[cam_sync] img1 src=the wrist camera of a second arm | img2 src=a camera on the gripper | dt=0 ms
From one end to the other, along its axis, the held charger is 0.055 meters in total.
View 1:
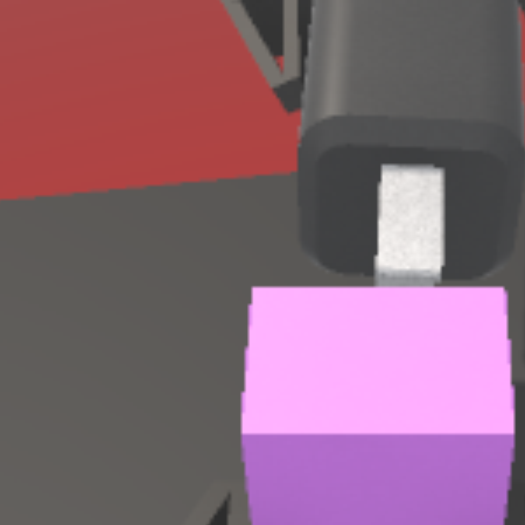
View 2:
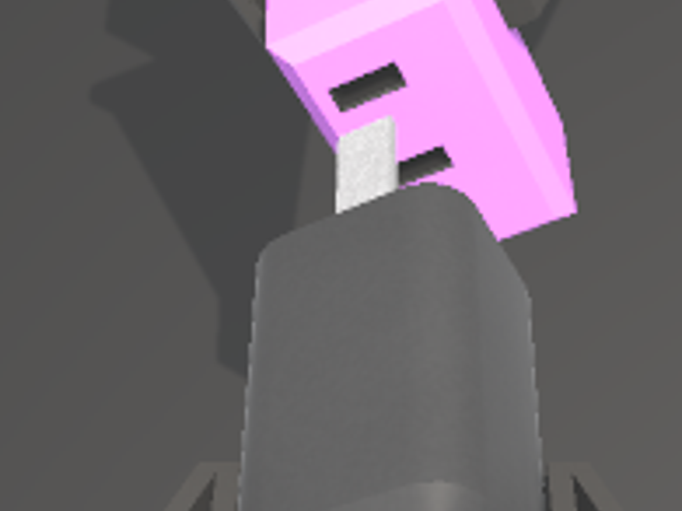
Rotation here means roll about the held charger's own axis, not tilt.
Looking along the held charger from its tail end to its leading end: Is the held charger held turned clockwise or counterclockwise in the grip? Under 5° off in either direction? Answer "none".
Counterclockwise
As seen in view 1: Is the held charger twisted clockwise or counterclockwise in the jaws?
Clockwise
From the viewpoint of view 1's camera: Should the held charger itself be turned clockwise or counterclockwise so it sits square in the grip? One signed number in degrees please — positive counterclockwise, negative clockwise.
27
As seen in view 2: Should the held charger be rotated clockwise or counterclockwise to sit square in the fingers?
Clockwise
